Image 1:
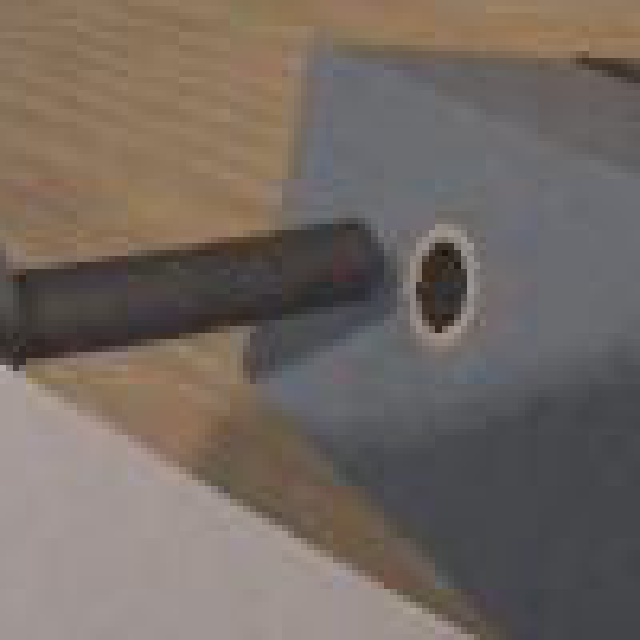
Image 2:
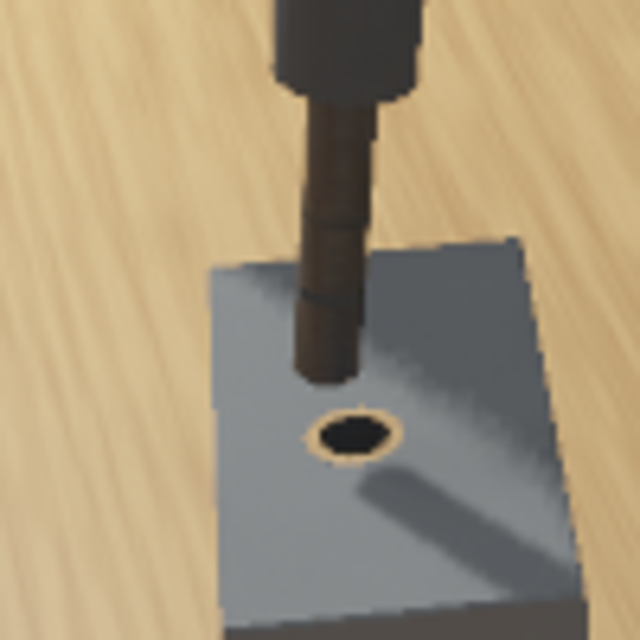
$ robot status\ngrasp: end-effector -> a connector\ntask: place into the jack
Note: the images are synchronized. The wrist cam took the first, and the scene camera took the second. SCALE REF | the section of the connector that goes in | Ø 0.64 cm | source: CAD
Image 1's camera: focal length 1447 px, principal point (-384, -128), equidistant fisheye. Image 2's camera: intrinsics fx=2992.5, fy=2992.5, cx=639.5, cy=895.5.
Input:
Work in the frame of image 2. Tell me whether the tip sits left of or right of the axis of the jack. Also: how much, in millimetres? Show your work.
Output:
Tip at (325, 376), jack at (354, 435)
Gap along the axis ≈ 7.2 mm
Pushed straight in, it lands at (334, 440)
Its miss has a component of 20.8 px left
Scale that way ≈ 10.45 px/mm
Offset = 20.8 / 10.45 = 2.0 mm
Final answer: Left, 2.0 mm
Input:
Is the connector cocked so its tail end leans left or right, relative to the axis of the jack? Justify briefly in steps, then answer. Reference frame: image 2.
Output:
Tip at (325, 376)
30 mm back along its center line: (344, 74)
If it were straight, that would be at (288, 85)
The difference has a component of 56.6 px right
At about 11.42 px/mm, that's 56.6 / 11.42 = 5.0 mm
Its tail end leans asin(5.0 / 30) = 10° that way, so its tip points left
Final answer: Right
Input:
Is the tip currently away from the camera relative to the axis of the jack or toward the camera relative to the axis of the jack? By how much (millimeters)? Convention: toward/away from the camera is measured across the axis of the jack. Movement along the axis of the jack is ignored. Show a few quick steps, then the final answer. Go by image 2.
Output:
Image 2: tip at (325, 376), jack at (354, 435)
Image 1: tip at (367, 258), jack at (441, 286)
Let g be the gap along the axis, d the offset away from image 2's camera, and s the offset to the right in image 2
s ≈ -2.0 mm
In image 2 it looks 5.8 mm out along the axis: 0.83 g + 0.56 d = 5.8
In image 1 it looks 5.8 mm out along the axis: 0.82 g - 0.55 d + 0.18 s = 5.8
Solving: g = 7.3 mm, d = -0.4 mm
Final answer: Toward, 0.4 mm
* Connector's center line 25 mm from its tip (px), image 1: (58, 311)
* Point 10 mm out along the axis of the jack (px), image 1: (333, 285)
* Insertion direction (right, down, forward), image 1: [0.99, 0.11, 0.02]
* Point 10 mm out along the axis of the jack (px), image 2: (343, 346)
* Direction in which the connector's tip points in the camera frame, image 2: [-0.12, 0.78, 0.61]
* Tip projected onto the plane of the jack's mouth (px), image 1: (444, 259)
